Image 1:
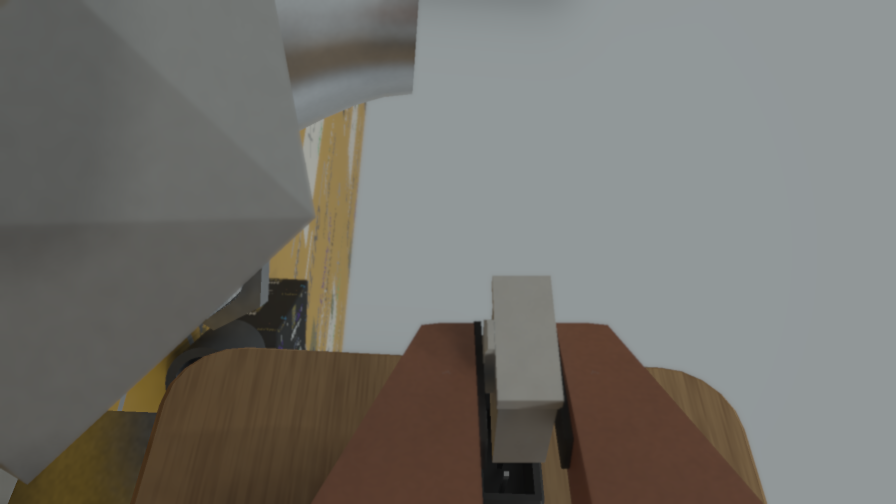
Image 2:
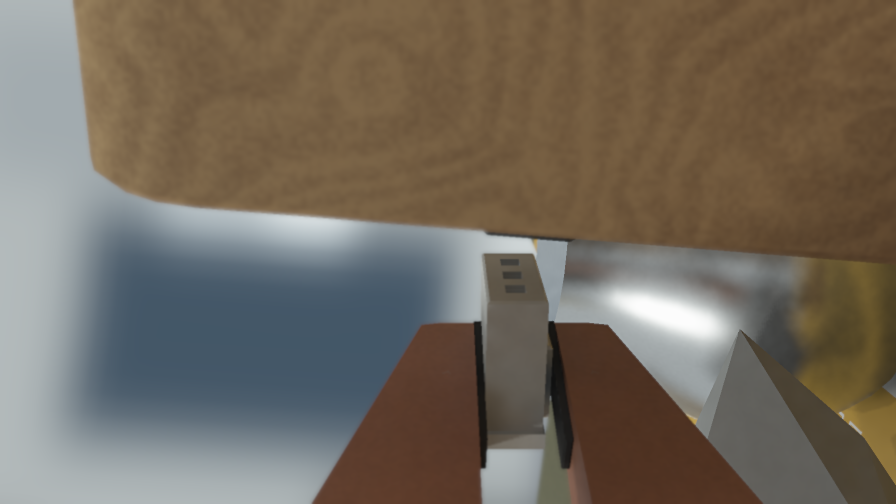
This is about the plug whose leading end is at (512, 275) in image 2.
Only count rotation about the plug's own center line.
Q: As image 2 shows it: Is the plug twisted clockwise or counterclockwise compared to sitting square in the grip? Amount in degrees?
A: 0°
